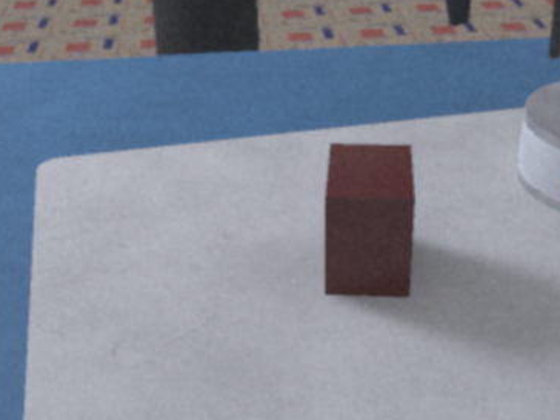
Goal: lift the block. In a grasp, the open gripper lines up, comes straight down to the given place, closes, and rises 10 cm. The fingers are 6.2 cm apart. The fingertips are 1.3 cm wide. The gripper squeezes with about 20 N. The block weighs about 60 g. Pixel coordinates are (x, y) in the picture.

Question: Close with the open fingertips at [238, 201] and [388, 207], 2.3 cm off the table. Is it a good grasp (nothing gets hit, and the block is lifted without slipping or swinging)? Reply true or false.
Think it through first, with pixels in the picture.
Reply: Way in: a finger hits the block at [397, 167].
Answer: false
